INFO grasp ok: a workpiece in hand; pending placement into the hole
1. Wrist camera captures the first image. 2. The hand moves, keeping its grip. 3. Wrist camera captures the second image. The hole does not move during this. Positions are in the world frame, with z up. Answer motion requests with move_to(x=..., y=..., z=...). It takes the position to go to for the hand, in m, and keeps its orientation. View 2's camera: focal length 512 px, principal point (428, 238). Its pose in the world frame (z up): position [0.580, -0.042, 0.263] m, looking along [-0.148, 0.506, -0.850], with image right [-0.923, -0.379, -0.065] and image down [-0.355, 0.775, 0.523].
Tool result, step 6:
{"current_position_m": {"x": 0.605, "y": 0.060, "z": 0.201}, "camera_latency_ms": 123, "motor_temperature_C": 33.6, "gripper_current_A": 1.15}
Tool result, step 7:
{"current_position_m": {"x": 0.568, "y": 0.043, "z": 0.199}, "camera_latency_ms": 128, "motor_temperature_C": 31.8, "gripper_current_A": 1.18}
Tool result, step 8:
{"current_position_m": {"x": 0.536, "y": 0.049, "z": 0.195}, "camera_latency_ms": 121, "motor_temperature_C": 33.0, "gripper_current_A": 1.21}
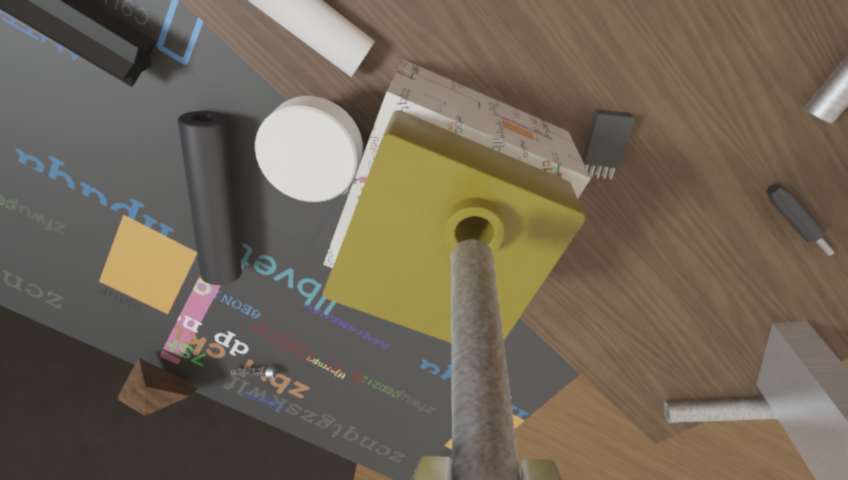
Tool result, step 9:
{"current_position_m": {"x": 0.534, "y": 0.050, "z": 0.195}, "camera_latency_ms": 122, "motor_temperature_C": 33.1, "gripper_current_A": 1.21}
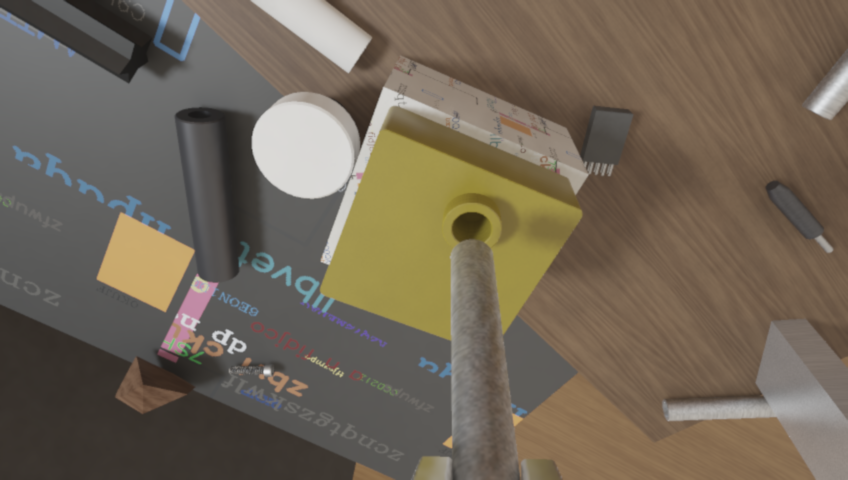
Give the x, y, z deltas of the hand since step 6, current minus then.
{"x": -0.071, "y": -0.010, "z": -0.006}
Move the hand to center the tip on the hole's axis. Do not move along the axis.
move_to(x=0.533, y=0.051, z=0.195)
